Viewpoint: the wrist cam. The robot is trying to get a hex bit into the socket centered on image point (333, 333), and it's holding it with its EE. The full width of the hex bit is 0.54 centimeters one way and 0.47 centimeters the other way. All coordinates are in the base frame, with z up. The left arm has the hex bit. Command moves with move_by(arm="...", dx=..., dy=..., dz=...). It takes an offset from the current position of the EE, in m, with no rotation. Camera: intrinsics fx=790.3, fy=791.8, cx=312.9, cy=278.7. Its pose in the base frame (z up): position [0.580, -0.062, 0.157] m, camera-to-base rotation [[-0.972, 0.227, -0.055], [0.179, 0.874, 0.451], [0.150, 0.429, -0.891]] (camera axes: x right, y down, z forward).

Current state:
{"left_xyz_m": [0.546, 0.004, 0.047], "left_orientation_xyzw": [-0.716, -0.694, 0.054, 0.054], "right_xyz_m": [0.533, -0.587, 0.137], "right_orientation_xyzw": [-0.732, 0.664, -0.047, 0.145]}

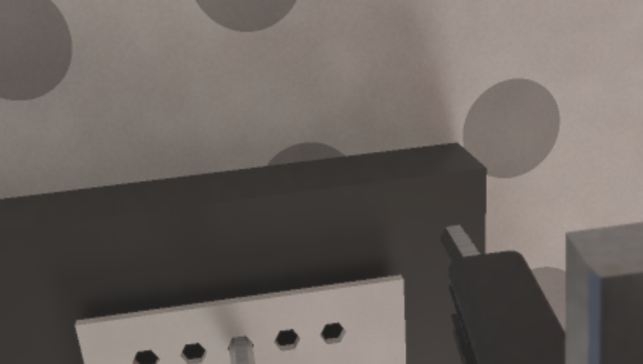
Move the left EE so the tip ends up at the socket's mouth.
move_by(arm="left", dx=0.025, dy=0.029, dz=-0.024)

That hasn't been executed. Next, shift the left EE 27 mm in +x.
move_by(arm="left", dx=0.027, dy=0.000, dz=0.000)
